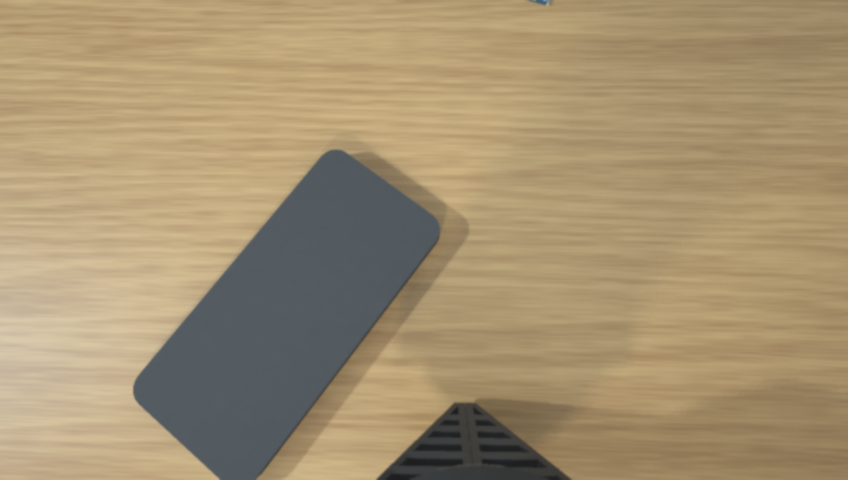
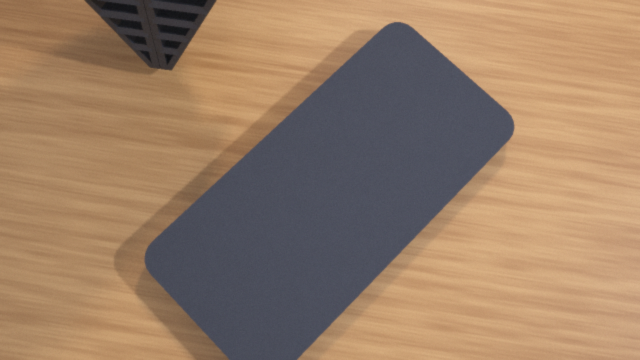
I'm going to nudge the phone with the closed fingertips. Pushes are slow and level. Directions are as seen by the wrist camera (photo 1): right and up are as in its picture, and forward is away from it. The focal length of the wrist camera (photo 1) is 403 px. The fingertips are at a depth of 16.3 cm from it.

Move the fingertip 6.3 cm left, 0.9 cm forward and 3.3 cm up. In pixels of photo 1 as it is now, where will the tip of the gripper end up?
(314, 322)

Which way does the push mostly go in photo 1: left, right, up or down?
left

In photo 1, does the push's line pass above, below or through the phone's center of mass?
Through it

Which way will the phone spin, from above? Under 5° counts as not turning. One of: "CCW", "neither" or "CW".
neither
